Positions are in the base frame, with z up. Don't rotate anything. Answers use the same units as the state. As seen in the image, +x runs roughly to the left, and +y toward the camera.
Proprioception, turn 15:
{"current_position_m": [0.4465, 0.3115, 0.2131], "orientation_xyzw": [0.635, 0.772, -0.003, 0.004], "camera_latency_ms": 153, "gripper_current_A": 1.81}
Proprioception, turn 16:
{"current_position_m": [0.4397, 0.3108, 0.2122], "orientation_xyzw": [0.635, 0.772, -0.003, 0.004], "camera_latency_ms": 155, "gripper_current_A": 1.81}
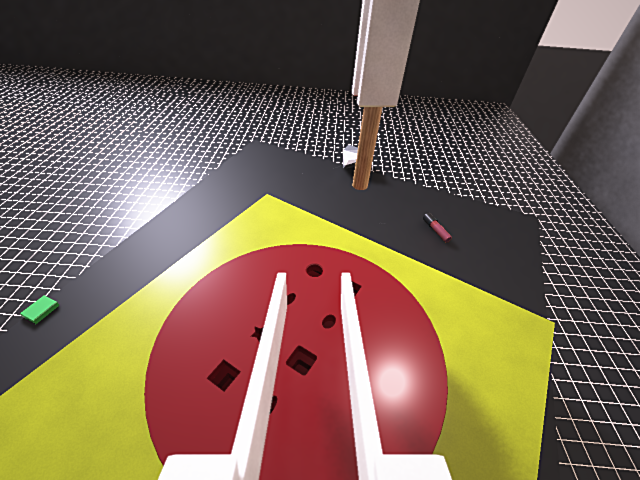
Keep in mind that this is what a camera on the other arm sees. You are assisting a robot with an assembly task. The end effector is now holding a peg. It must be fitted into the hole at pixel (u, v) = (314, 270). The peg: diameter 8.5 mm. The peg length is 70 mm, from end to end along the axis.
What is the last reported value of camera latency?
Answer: 155 ms

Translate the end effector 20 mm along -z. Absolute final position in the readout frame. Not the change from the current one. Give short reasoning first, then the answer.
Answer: Now at [0.4397, 0.3108, 0.2122]
Move by [0.0000, 0.0000, -0.0200]
x: 0.4397 + 0.0000 = 0.4397
y: 0.3108 + 0.0000 = 0.3108
z: 0.2122 - 0.0200 = 0.1922
Final answer: [0.4397, 0.3108, 0.1922]

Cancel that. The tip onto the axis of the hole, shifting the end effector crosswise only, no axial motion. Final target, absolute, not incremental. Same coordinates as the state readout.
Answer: [0.4615, 0.3344, 0.2122]
